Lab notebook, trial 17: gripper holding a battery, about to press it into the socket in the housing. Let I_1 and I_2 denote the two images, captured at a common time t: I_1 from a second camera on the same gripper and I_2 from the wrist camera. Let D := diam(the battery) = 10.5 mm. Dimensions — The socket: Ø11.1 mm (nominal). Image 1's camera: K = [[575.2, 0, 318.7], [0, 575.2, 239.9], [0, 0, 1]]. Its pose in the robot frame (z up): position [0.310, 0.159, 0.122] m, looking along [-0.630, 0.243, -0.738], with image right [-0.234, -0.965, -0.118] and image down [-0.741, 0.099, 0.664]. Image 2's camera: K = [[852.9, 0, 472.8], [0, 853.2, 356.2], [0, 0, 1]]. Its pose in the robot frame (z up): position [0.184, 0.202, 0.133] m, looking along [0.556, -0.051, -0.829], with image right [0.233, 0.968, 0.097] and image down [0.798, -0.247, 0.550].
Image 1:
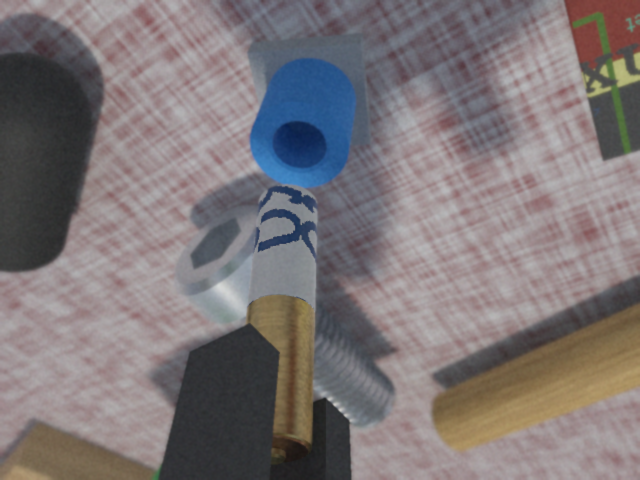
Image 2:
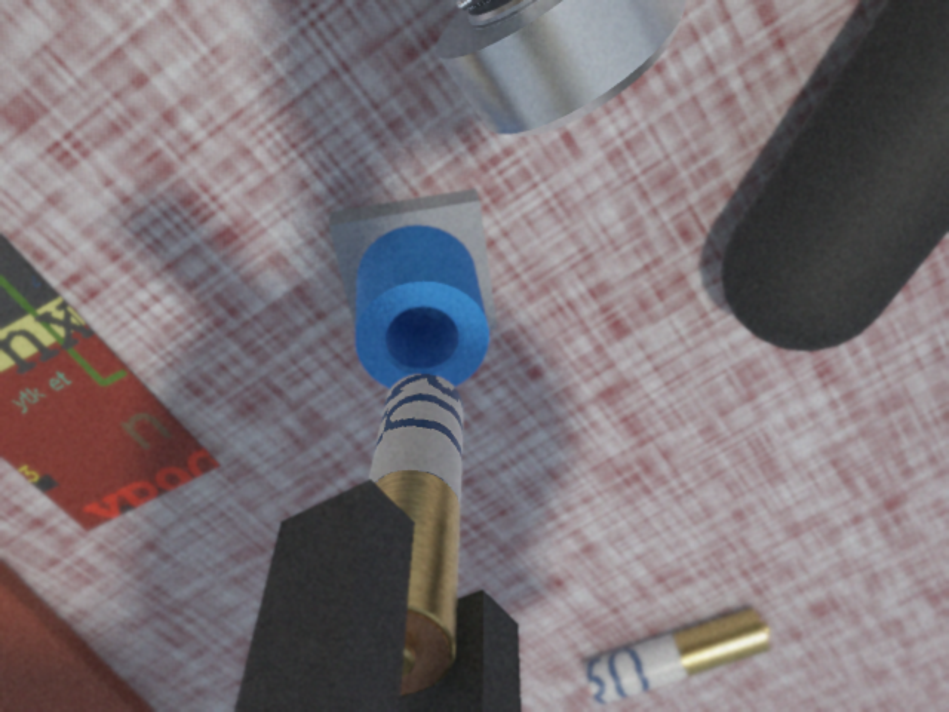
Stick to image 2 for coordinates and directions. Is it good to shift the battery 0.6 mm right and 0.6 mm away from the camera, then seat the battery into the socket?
Not yet. Swing the battery's rear end 5.5 degrees right and 8.6 degrees away from the camera, pivoting on its leading end. Then make that move, and slide it straight in.
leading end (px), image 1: (288, 203)
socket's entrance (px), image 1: (298, 147)
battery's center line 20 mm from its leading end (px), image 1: (282, 296)
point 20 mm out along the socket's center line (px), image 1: (282, 209)
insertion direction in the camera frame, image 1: [0.12, -0.66, 0.74]
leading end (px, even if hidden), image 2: (424, 407)
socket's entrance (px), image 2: (422, 340)
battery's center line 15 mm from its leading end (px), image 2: (416, 469)
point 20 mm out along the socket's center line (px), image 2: (429, 422)
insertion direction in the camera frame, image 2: [-0.10, -0.55, 0.83]
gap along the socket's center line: 17.5 mm
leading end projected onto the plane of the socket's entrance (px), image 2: (418, 337)
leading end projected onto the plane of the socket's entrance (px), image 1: (301, 149)
